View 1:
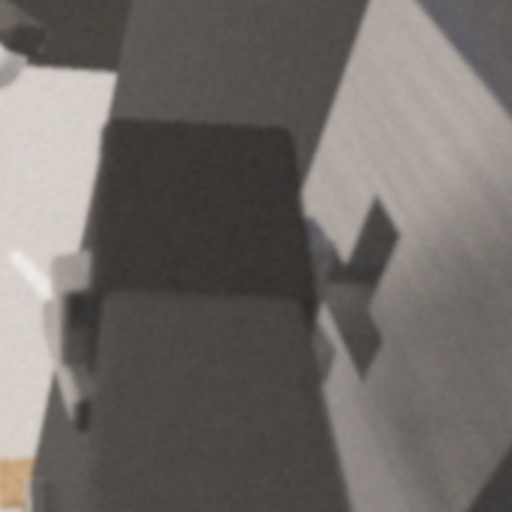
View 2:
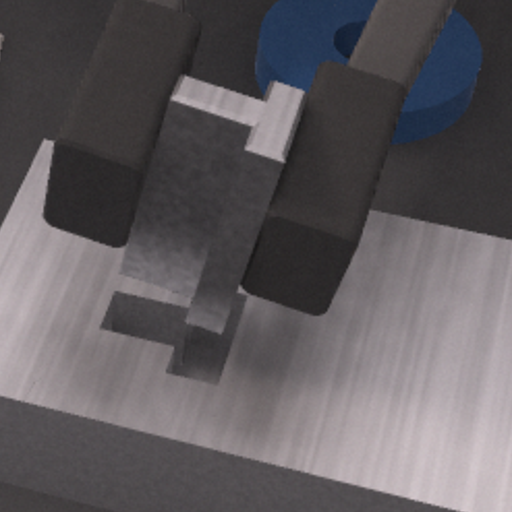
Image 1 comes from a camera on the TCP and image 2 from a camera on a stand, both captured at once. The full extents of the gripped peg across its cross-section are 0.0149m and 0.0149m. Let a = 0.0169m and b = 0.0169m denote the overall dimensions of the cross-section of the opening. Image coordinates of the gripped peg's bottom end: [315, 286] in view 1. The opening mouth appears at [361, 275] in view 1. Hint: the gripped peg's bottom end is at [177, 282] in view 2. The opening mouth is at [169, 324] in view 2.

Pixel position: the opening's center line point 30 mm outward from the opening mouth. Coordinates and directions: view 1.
[94, 271]
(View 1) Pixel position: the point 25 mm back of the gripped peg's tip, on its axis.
[89, 324]
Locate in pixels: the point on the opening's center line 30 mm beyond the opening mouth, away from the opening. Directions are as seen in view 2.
[190, 146]
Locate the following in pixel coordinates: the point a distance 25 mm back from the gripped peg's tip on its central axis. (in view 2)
[229, 126]
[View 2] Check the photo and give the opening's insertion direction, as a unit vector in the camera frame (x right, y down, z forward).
[0.00, 0.65, 0.76]
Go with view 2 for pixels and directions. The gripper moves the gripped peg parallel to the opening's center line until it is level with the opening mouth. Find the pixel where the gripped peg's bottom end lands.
[173, 315]
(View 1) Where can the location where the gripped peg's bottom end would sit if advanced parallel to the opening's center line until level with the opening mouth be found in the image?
[366, 286]
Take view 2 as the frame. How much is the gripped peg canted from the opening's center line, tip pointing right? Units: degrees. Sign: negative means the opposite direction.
-8.7
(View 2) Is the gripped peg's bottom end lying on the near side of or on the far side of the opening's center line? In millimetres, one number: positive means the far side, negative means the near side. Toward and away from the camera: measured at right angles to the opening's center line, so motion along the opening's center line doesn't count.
2
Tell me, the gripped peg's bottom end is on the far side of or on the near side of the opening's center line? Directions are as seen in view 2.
far side
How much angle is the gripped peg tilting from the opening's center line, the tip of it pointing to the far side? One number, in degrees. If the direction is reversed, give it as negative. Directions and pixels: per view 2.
-3.9
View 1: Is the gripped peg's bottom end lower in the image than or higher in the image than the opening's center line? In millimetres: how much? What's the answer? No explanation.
lower, 1 mm
